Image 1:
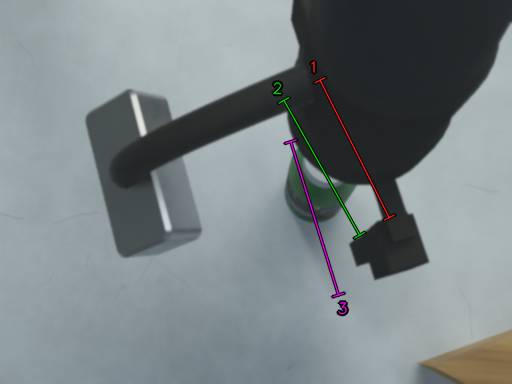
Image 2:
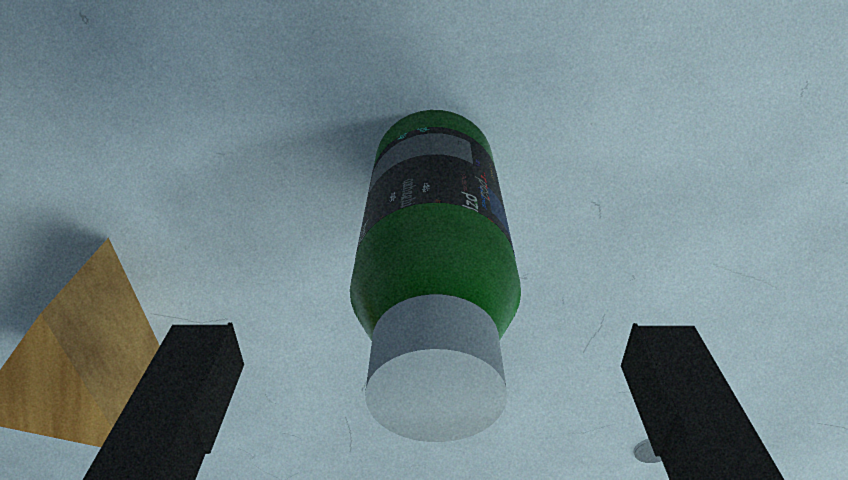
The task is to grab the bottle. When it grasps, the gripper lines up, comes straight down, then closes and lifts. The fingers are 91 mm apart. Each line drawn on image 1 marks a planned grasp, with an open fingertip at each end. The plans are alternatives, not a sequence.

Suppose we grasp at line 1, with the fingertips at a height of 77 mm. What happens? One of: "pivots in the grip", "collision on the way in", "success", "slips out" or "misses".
slips out

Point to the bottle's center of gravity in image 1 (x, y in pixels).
[320, 179]

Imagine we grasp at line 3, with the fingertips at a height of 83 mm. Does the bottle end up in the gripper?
No
